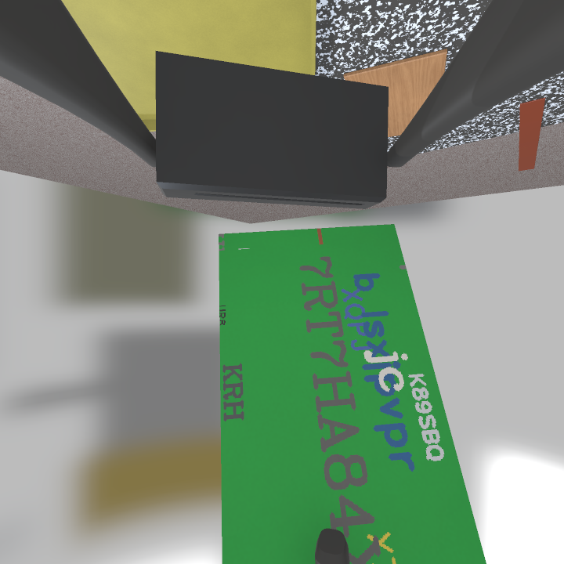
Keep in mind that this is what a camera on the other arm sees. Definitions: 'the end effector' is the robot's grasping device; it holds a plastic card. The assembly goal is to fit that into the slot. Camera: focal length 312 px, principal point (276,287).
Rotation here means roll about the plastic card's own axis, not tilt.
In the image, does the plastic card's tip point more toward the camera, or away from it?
Away
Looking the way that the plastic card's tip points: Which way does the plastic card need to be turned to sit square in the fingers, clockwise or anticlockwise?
Anticlockwise
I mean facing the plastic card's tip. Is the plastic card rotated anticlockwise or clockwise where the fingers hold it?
Anticlockwise
